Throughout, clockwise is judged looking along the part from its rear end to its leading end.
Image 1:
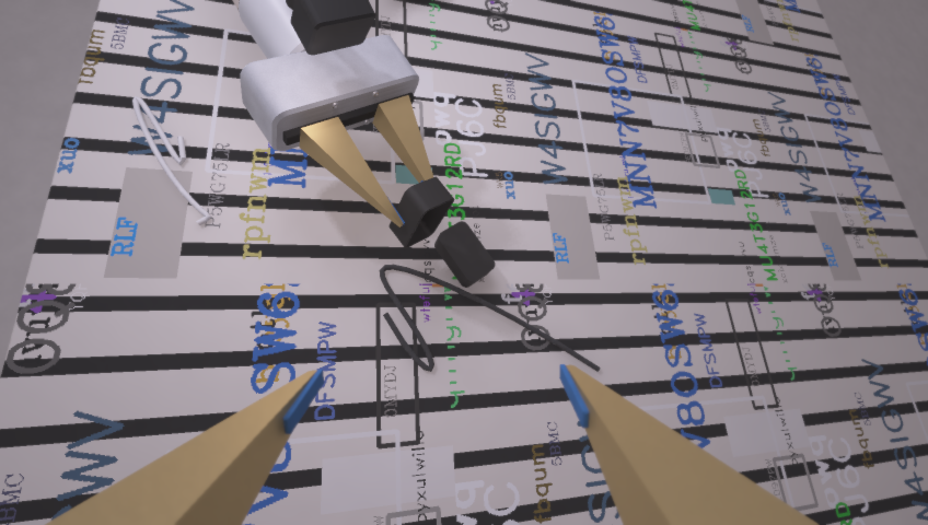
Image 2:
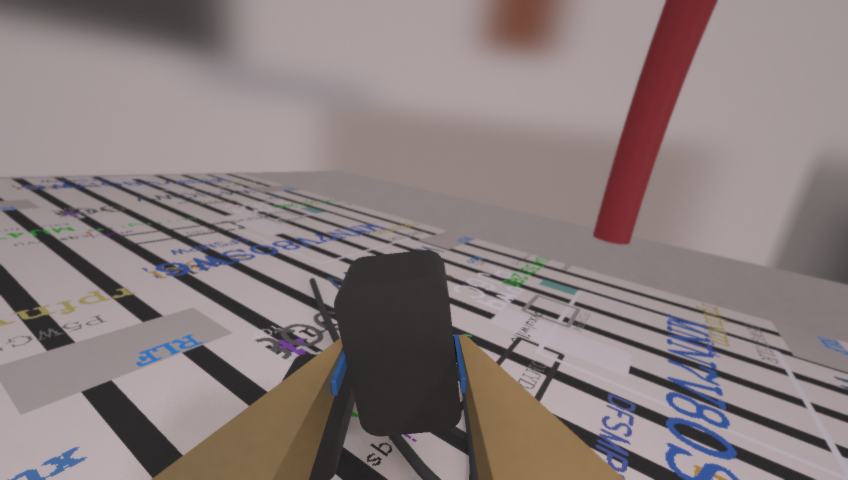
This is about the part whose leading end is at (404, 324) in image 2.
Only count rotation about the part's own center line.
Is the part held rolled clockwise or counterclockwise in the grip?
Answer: Counterclockwise
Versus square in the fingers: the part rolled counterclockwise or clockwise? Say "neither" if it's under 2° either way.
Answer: Counterclockwise
